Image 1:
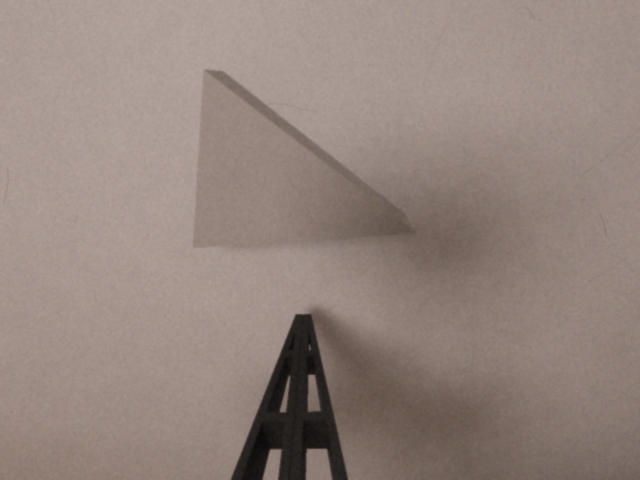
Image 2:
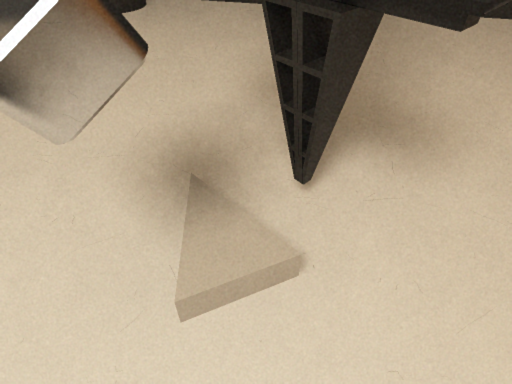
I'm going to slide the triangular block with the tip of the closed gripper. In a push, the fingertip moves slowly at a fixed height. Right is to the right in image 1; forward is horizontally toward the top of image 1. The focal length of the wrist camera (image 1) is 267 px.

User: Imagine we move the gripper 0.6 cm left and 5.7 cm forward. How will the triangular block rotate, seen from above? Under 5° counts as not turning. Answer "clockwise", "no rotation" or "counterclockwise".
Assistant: no rotation
